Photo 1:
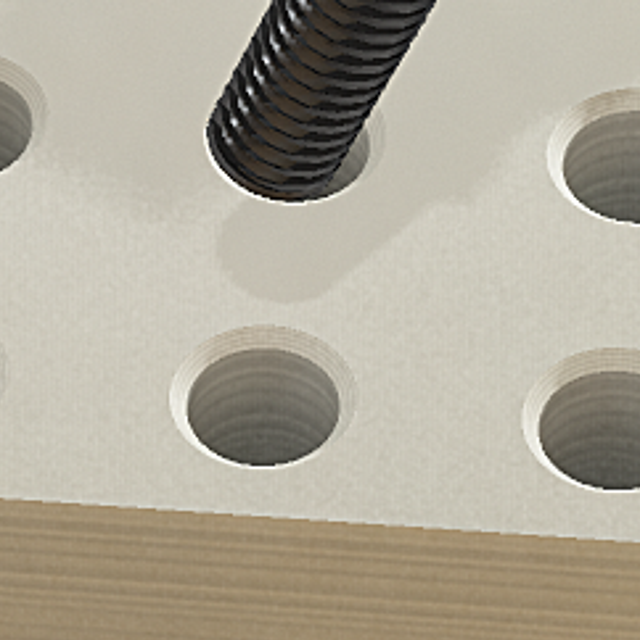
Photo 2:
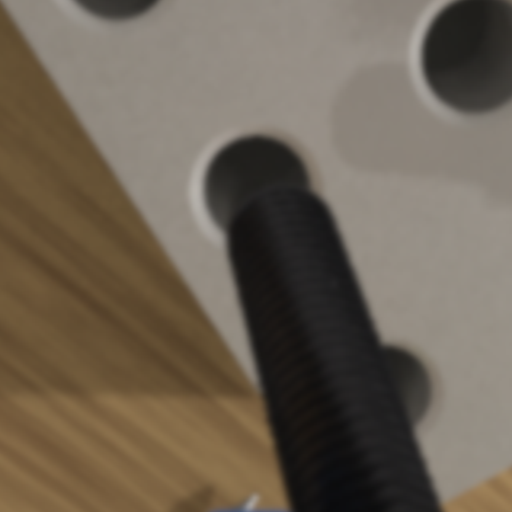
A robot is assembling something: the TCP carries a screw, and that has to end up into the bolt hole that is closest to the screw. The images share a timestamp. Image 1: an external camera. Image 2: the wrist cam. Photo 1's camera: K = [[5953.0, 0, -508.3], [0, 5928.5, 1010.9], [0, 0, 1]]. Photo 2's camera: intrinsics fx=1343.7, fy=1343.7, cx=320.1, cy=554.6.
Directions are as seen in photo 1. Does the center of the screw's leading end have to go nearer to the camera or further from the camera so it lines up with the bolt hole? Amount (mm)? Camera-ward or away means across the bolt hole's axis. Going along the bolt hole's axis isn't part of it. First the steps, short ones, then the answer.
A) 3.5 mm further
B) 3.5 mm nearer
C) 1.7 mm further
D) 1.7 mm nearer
Leading end at (270, 148), bolt hole at (263, 396)
Gap along the axis ≈ 28.6 mm
Pushed straight in, it lands at (266, 365)
Its miss has a component of 30.8 px further from the camera
Scale that way ≈ 8.76 px/mm
Offset = 30.8 / 8.76 = 3.5 mm
=> B
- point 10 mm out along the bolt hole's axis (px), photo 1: (264, 322)
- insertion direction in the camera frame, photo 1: [0.10, 0.55, 0.83]
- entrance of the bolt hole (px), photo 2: (256, 193)
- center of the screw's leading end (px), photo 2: (280, 233)
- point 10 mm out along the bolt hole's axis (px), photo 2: (255, 211)
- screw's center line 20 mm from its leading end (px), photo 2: (314, 345)
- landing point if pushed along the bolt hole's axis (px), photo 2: (281, 178)
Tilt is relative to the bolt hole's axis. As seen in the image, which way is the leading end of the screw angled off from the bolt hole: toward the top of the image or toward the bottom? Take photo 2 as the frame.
top
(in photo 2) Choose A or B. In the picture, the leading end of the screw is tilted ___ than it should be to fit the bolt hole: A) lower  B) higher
B
